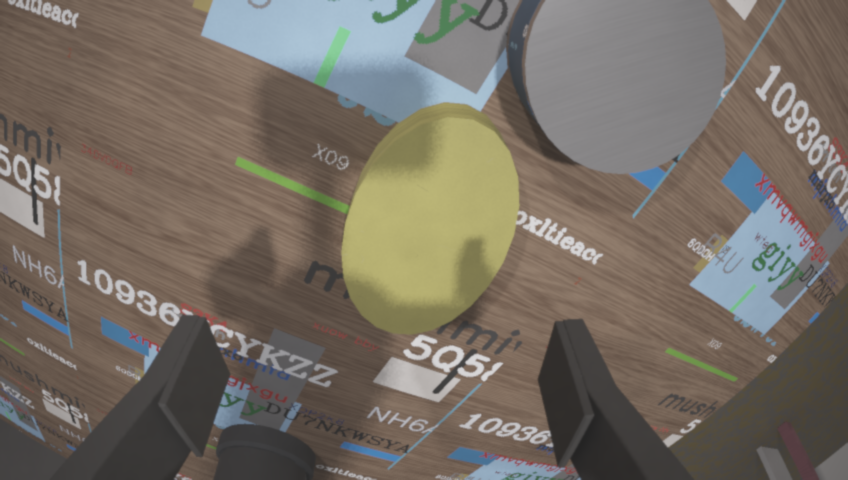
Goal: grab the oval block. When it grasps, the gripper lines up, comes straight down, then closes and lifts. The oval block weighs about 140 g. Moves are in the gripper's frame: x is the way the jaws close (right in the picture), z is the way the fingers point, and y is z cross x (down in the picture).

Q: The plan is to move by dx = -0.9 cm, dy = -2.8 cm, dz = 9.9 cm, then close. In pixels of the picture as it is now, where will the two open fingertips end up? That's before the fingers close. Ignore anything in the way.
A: (270, 121) and (474, 118)

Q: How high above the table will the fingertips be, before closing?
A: 1.1 cm

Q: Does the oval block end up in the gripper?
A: No

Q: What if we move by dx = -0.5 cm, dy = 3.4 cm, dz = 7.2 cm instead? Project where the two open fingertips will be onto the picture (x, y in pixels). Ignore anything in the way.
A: (285, 276) and (482, 277)

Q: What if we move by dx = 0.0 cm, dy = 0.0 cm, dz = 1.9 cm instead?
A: (239, 300) and (531, 303)

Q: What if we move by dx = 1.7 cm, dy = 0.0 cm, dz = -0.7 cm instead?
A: (271, 371) and (612, 367)

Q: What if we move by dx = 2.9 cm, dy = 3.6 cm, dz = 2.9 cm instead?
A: (349, 357) and (582, 352)

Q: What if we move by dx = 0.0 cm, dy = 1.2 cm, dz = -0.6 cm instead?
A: (226, 391) and (540, 397)

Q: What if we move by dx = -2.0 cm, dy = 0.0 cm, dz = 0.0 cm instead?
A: (160, 341) and (470, 354)

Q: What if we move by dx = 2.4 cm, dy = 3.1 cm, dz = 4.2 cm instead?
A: (339, 322) and (566, 320)

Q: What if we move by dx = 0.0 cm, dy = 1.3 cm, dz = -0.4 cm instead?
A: (229, 388) and (538, 394)
